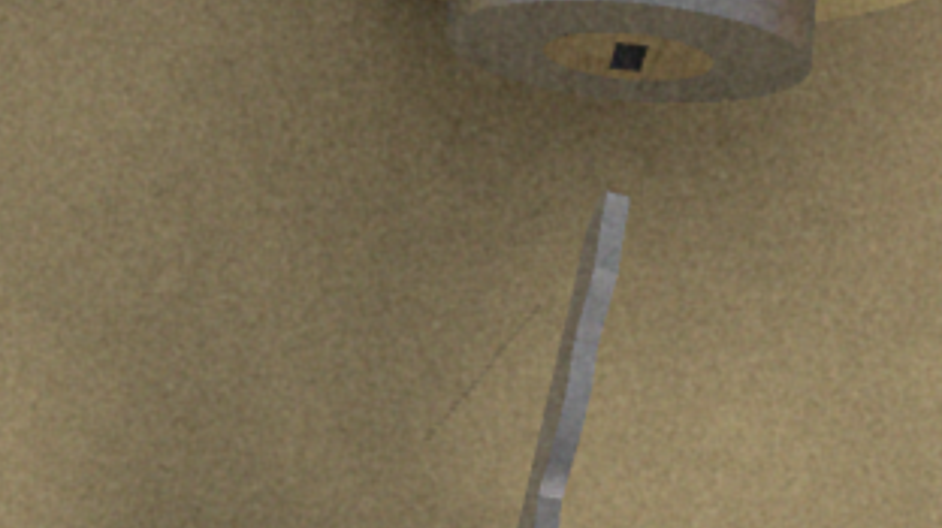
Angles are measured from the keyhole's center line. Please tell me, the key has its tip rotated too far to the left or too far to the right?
Too far to the right.
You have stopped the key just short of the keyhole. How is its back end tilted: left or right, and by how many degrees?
Left, 8.0°
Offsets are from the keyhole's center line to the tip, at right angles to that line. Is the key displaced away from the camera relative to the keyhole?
Yes
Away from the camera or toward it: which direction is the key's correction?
Toward the camera.
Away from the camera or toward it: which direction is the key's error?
Away from the camera.
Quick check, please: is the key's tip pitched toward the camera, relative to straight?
Yes
